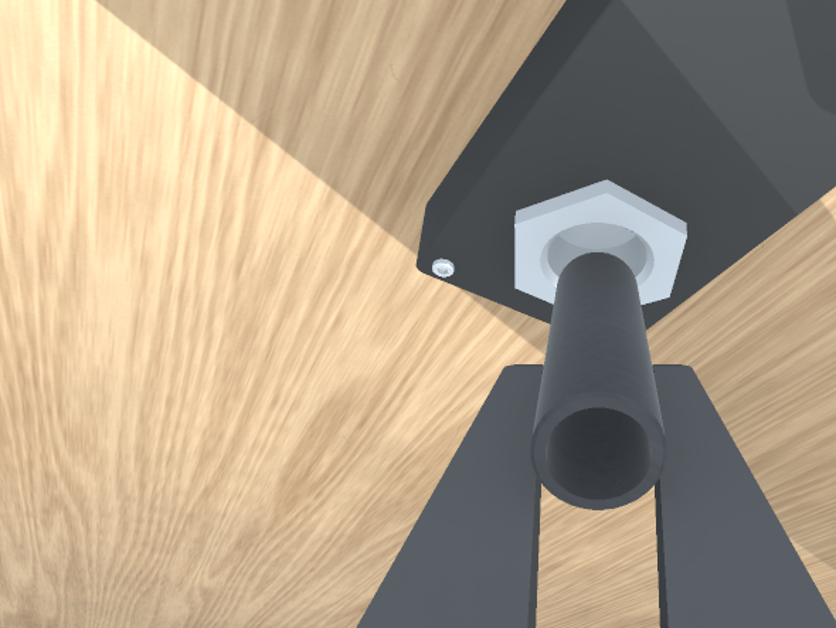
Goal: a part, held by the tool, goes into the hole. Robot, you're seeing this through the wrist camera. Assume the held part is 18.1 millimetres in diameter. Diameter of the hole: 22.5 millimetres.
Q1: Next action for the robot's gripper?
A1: Swing the part's back end 34 deg to the far side, pivoting on its tip. Then push it straight in.
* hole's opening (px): (597, 263)
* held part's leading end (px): (597, 292)
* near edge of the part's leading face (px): (597, 252)
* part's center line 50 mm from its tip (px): (598, 386)
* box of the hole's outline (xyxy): [547, 228, 647, 294]
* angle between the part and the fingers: 33 deg
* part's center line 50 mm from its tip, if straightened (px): (596, 504)
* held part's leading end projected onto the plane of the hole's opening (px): (597, 267)
